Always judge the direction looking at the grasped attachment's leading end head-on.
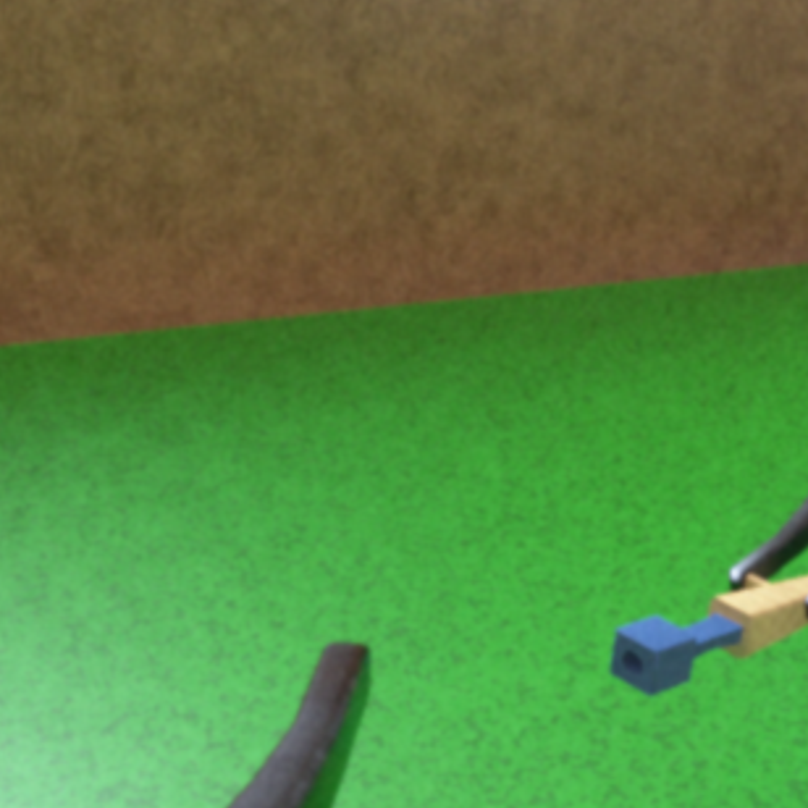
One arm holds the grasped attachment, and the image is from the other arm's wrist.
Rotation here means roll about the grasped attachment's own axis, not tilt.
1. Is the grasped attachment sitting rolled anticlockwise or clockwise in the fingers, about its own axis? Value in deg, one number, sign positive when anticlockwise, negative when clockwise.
-8
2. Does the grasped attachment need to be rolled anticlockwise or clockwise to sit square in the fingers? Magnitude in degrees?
8 degrees anticlockwise
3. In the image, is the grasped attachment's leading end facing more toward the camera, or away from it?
toward
